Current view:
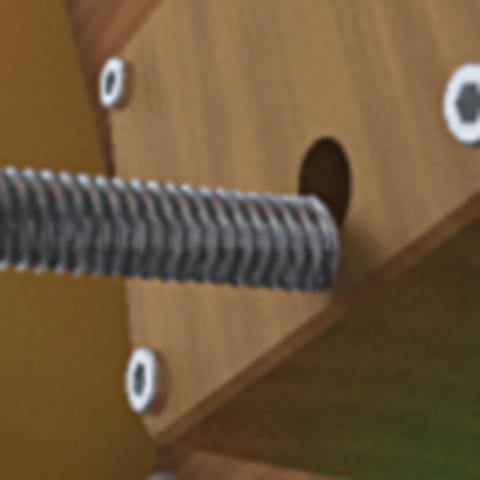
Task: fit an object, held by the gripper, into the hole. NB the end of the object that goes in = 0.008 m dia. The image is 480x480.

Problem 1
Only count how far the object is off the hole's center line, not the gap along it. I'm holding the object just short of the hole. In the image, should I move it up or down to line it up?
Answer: up
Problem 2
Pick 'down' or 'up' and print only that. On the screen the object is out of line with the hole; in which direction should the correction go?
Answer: up
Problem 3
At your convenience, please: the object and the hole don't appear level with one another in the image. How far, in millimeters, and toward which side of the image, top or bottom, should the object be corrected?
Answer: Toward the top, 5.1 mm
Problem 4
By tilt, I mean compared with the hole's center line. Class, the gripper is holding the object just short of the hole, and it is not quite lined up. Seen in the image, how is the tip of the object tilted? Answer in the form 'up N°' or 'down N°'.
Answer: up 6°
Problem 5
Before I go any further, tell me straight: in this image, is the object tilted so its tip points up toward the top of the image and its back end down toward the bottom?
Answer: Yes
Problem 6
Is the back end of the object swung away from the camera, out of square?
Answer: No
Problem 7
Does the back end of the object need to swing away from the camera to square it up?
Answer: Yes
